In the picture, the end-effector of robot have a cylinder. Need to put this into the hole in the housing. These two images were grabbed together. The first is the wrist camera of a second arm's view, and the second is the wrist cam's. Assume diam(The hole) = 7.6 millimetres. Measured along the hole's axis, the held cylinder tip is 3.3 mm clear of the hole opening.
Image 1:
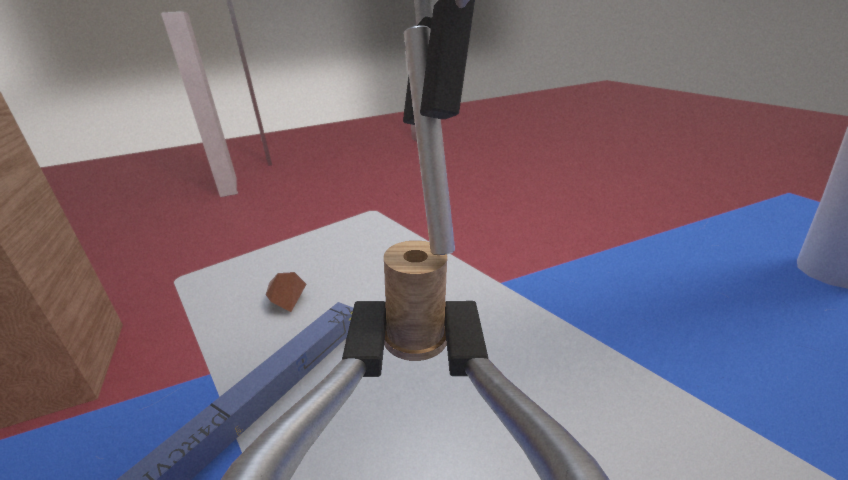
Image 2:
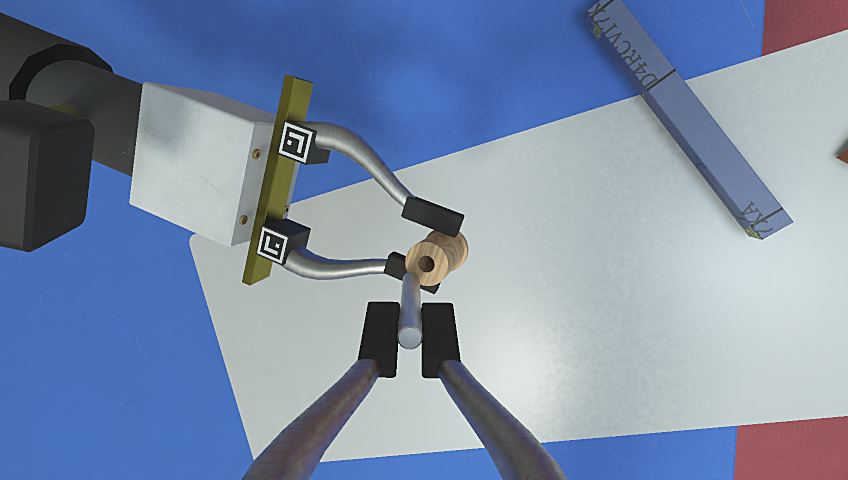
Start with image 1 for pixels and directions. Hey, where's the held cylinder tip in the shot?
(443, 252)

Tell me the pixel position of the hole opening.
(415, 256)

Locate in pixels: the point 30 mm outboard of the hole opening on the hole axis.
(415, 163)

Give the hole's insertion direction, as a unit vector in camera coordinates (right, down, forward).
[-0.01, 0.87, 0.49]

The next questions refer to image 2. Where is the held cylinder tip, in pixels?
(411, 279)

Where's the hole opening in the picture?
(426, 264)

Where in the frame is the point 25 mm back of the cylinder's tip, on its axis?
(410, 297)

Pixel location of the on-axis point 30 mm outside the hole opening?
(401, 283)

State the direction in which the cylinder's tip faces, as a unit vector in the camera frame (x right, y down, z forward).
[-0.02, -0.18, 0.98]

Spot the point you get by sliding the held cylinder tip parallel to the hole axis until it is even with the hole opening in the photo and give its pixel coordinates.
(413, 277)

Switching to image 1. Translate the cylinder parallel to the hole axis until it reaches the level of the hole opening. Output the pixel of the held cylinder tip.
(442, 261)

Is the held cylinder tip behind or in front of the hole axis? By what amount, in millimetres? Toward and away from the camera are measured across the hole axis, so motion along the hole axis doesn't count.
3.1 mm in front

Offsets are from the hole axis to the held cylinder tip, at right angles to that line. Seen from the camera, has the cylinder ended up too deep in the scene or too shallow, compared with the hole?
Too shallow

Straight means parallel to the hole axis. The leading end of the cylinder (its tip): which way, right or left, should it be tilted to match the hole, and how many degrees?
Left, 8°

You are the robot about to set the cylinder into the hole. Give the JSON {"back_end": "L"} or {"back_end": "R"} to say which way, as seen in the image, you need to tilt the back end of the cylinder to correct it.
{"back_end": "R"}

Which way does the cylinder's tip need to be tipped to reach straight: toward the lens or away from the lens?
Away from the lens, by 18°.
